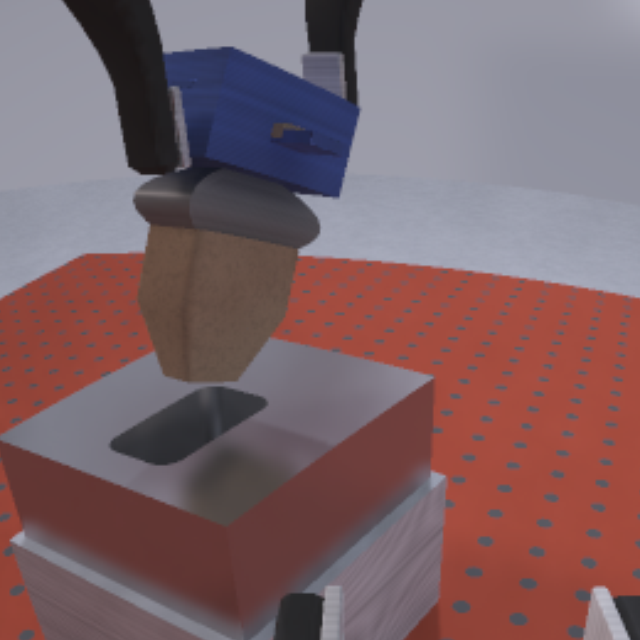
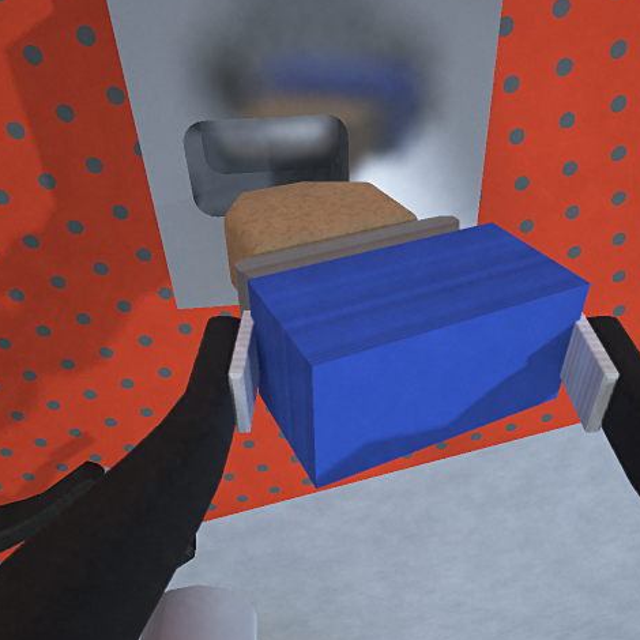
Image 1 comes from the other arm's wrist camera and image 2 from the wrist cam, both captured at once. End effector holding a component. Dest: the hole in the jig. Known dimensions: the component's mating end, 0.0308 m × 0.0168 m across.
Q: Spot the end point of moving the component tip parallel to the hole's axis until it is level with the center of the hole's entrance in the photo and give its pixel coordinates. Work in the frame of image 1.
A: (206, 424)
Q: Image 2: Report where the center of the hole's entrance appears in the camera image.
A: (269, 167)
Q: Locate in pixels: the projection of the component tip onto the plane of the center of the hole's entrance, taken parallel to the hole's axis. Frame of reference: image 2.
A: (274, 186)
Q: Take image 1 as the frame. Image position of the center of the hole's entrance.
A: (190, 421)
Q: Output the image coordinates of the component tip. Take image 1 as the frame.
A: (200, 378)
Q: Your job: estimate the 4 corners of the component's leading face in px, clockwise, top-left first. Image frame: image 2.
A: (237, 193), (308, 180), (309, 218), (241, 232)
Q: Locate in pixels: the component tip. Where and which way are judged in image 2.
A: (274, 206)
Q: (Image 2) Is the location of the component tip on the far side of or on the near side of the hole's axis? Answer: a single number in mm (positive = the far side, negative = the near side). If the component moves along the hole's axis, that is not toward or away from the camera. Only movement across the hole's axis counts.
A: +4.2
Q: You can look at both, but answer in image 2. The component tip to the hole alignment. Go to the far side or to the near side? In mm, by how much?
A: Near side, 4.2 mm
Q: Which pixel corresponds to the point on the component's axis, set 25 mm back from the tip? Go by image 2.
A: (326, 257)
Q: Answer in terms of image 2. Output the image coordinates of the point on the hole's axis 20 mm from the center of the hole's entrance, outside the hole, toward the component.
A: (268, 203)
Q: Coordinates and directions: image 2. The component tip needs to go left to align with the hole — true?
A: Yes
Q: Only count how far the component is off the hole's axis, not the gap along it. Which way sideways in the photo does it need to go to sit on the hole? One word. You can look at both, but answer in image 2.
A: left
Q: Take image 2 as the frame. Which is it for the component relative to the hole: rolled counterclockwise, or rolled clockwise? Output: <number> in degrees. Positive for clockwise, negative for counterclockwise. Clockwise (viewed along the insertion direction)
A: +2
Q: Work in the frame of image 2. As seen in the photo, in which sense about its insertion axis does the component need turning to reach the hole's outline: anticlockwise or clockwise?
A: anticlockwise
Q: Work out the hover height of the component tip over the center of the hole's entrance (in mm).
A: 11.2 mm
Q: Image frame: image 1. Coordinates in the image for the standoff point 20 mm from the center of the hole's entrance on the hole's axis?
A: (178, 338)
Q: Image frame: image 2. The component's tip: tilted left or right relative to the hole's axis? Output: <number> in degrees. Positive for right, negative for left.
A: -22
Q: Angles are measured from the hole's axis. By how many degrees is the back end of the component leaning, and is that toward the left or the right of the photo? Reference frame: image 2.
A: 22°, toward the right.
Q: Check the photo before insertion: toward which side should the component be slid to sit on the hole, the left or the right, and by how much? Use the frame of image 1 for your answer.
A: The left, 3.6 mm
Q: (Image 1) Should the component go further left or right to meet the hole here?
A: left
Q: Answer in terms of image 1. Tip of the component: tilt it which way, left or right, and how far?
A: 16° to the right
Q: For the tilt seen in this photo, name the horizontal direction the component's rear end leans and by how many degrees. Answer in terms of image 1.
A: Right, 16°
